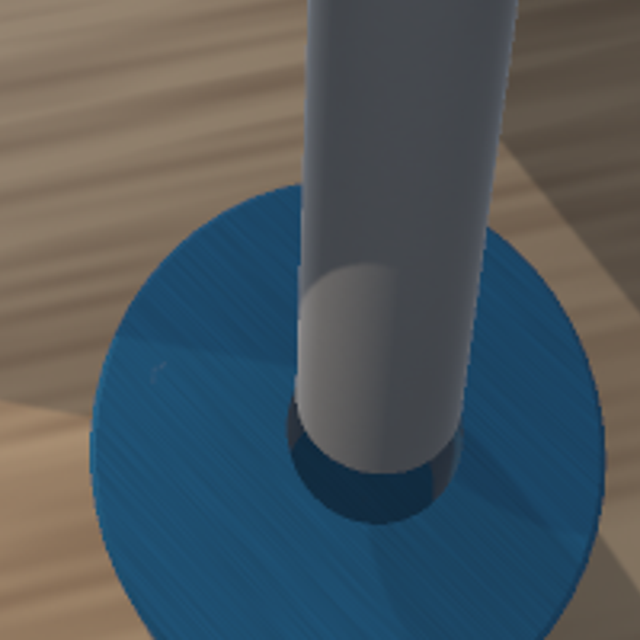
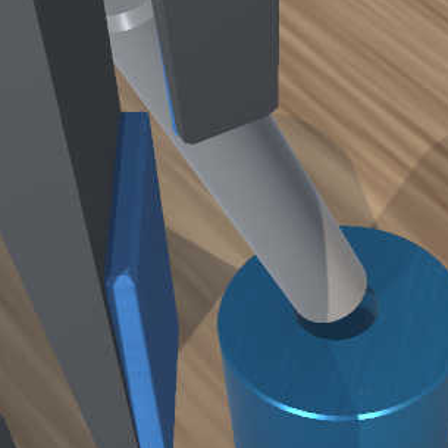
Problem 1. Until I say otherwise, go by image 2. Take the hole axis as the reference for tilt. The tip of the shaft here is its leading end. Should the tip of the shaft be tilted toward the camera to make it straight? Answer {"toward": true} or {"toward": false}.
{"toward": true}
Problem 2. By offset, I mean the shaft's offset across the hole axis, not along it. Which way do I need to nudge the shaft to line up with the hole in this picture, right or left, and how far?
Right, 1 mm
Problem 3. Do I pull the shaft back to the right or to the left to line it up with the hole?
right
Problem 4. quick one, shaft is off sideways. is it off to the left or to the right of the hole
to the left
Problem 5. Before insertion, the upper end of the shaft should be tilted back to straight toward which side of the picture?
Right
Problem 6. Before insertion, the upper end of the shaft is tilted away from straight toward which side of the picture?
Left
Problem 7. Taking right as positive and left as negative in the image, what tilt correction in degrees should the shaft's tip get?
-18°
